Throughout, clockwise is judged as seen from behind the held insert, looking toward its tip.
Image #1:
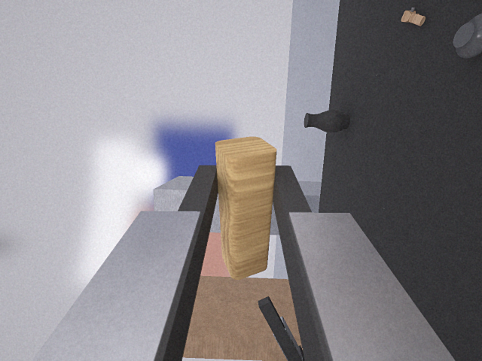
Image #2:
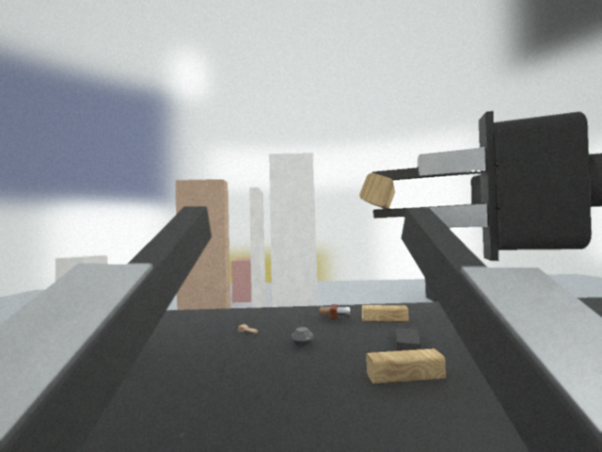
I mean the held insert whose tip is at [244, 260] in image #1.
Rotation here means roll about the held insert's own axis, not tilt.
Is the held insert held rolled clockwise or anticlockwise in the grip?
anticlockwise

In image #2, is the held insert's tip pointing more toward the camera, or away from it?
toward
